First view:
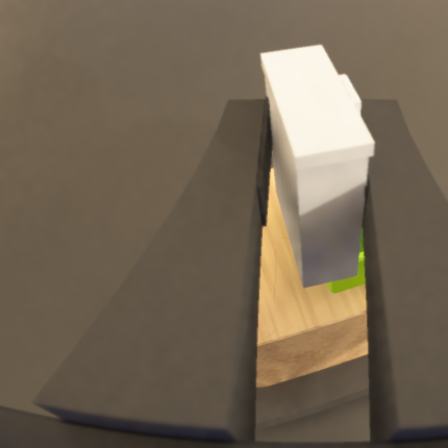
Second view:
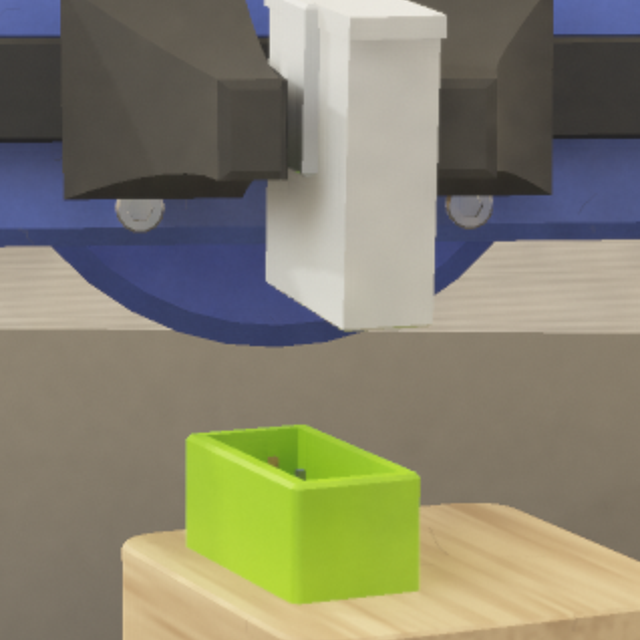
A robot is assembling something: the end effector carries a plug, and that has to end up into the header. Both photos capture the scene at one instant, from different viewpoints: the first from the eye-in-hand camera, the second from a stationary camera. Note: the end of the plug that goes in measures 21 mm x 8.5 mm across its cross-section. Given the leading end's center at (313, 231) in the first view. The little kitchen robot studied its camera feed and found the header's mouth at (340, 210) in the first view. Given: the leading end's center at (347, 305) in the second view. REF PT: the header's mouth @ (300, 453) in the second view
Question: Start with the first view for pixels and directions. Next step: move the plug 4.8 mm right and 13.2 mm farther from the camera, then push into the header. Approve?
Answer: No. Tilt the plug's tail end 3° closer to the camera, pivoting on its leading end. Roll it 5° counterclockwise, as seen from its tail end. Then make that move, and guide it straight in.
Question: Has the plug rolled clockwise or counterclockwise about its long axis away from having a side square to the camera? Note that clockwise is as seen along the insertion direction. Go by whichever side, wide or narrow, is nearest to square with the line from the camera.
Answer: Counterclockwise
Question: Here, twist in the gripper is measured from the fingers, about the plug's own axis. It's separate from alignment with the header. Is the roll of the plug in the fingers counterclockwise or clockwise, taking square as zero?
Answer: Counterclockwise
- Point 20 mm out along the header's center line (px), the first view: (344, 138)
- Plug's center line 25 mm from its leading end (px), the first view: (310, 111)
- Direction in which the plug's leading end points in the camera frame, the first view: [0.01, 0.72, 0.69]
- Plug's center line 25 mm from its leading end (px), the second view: (353, 32)
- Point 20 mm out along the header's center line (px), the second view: (301, 227)
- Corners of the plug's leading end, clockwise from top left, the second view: (265, 283), (351, 279), (432, 327), (342, 332)
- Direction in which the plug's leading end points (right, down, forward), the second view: [-0.04, 0.97, 0.23]
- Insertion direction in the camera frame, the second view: [-0.02, 0.98, 0.18]
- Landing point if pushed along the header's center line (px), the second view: (346, 423)
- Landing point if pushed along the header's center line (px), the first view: (313, 265)
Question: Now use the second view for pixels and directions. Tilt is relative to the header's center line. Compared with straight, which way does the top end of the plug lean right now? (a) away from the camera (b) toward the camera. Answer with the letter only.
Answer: b
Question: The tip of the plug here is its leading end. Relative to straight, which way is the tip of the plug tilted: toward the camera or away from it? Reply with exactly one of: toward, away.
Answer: away
